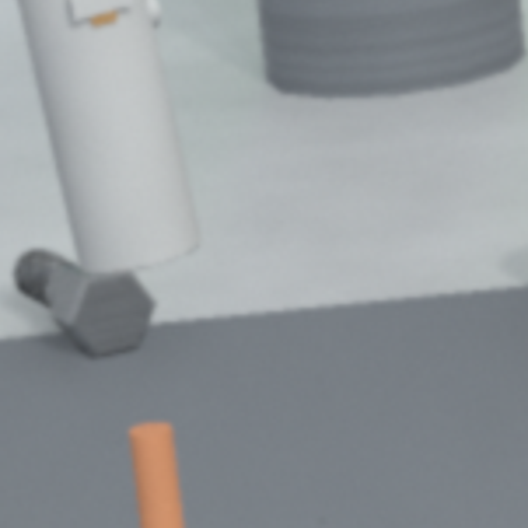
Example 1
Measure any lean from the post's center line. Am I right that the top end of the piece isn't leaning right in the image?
Yes
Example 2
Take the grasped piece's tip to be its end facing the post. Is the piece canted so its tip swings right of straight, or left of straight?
Right
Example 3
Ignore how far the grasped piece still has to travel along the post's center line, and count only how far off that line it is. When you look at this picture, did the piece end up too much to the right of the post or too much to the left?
right
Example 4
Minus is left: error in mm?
1.3 mm
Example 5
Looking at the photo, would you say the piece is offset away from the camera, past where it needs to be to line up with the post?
No
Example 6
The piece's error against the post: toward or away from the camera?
Toward
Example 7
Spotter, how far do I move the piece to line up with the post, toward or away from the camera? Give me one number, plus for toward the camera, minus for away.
-7.6 mm
